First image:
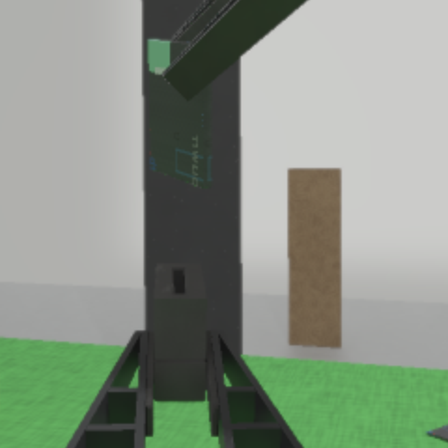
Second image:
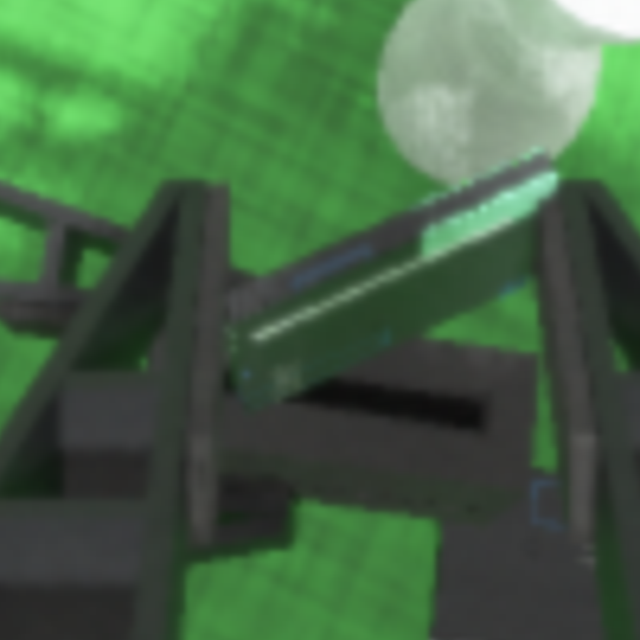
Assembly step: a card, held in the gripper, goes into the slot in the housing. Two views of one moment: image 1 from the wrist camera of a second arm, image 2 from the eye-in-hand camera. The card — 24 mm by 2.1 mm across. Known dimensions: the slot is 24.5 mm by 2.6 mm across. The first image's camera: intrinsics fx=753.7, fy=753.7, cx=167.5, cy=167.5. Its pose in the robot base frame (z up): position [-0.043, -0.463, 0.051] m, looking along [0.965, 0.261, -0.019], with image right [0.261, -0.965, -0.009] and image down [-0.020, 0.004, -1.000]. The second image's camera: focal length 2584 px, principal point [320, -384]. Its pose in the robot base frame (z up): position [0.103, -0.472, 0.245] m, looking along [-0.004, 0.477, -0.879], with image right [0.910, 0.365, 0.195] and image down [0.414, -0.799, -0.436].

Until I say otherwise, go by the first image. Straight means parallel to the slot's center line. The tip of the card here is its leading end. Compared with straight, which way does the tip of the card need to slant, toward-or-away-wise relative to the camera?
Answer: Toward the camera
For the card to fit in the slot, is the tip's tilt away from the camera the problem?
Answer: Yes
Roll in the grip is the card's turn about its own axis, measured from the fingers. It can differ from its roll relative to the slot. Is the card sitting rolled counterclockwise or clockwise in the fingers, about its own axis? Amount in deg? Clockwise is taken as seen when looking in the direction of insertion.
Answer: 24° counterclockwise
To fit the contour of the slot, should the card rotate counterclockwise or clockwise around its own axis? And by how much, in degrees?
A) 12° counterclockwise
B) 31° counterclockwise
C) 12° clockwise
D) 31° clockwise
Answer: D
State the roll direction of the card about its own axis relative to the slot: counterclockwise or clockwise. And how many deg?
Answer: 31° counterclockwise
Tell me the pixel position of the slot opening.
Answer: [179, 279]
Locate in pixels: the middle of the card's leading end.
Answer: [179, 177]
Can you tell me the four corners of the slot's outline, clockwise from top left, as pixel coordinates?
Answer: [173, 267], [183, 267], [185, 292], [174, 292]
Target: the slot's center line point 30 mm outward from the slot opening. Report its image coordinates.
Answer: [179, 155]
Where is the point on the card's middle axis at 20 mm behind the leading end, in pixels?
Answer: [178, 94]
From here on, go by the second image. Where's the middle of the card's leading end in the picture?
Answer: [383, 337]
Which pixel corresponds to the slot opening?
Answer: [344, 393]
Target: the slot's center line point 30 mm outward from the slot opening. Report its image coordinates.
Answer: [391, 323]
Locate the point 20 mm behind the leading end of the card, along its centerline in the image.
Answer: [387, 275]
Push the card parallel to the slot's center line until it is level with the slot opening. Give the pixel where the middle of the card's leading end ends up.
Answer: [345, 393]
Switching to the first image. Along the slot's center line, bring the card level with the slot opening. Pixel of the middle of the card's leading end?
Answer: [179, 279]
